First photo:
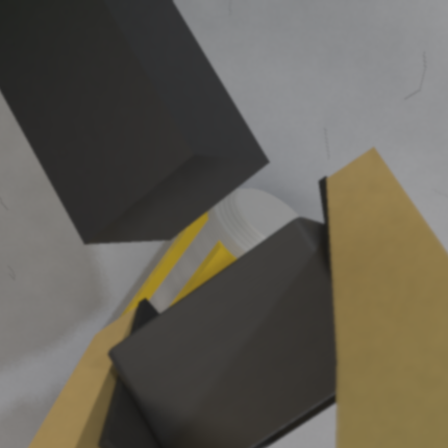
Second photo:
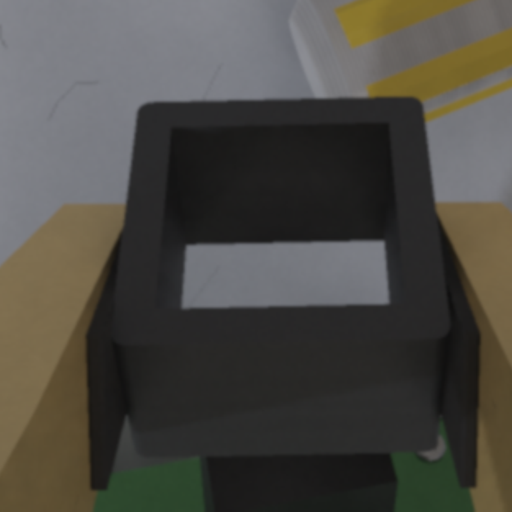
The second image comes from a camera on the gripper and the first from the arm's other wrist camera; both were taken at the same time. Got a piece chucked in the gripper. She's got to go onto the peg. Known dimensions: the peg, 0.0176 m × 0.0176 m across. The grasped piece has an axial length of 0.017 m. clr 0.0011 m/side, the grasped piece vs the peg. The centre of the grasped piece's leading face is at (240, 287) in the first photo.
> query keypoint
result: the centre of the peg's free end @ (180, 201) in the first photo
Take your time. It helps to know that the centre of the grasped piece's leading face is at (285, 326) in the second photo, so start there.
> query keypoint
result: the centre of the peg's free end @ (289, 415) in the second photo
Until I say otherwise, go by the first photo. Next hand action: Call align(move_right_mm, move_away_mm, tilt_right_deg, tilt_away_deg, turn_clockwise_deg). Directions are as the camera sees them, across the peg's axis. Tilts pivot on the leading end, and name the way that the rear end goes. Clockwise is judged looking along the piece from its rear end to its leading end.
align(-1.0, -2.0, -2, -1, -11)
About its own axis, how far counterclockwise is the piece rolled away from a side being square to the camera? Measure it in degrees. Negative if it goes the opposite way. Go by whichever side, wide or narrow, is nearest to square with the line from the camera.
16.1
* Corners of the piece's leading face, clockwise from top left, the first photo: (101, 353), (299, 213), (355, 231), (195, 342)
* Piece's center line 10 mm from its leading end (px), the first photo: (284, 359)
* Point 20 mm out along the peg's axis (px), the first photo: (264, 347)
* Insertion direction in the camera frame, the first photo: [-0.50, -0.85, 0.18]
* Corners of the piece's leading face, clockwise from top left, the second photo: (155, 220), (414, 214), (439, 453), (132, 459)
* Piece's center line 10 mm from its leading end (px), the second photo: (282, 260)
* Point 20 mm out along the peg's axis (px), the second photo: (290, 296)
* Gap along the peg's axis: 1.2 cm
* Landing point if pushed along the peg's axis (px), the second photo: (285, 395)
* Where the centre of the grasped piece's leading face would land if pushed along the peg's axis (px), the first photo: (191, 202)
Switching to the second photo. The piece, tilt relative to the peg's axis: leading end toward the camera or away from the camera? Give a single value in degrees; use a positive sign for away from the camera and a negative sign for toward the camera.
-1.1
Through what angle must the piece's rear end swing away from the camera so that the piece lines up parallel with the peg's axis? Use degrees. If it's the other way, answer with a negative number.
-1.1
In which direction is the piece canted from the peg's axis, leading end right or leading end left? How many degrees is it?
1.5° right
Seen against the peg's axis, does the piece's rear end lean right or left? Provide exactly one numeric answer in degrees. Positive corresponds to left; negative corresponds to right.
1.5
